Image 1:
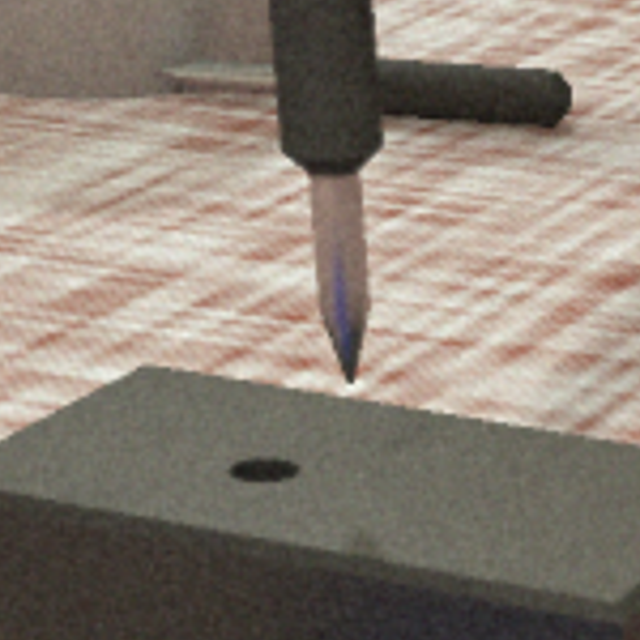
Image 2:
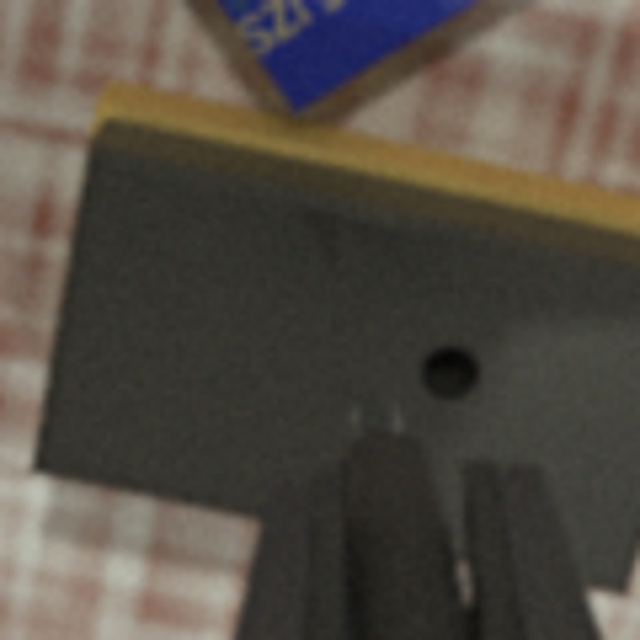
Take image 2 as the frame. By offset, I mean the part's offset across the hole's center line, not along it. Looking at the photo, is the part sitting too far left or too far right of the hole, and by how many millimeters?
Too far left, 8 mm

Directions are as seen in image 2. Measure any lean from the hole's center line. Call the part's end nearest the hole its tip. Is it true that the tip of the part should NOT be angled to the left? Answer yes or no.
yes

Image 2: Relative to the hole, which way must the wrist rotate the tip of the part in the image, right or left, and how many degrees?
Right, 3 degrees

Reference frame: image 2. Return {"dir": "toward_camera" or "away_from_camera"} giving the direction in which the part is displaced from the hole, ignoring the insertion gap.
{"dir": "toward_camera"}

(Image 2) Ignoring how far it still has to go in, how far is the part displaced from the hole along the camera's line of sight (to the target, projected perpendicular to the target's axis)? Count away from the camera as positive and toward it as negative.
-2 mm

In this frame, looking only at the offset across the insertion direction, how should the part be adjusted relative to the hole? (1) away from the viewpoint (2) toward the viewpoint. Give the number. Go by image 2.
1
